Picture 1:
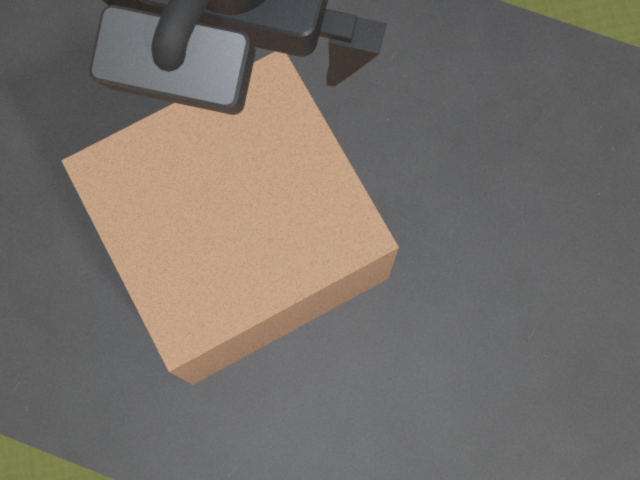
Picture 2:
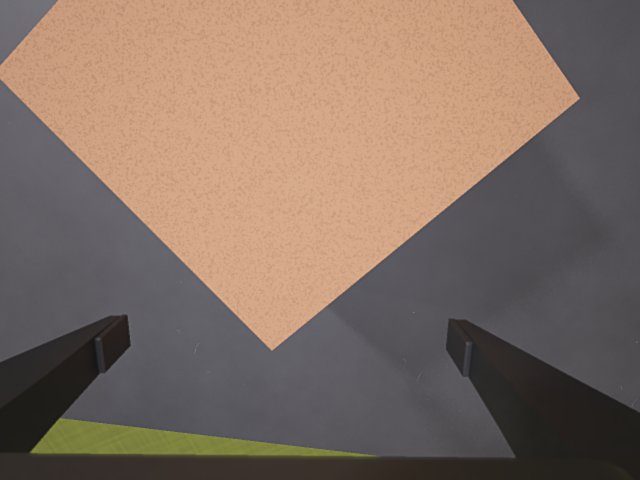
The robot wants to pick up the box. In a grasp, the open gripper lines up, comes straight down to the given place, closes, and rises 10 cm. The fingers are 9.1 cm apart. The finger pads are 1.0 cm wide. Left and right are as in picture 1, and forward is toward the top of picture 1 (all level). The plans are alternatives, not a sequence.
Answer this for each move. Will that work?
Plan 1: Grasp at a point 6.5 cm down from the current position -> No.
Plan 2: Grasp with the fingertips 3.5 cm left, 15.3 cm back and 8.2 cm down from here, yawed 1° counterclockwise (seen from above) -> No.
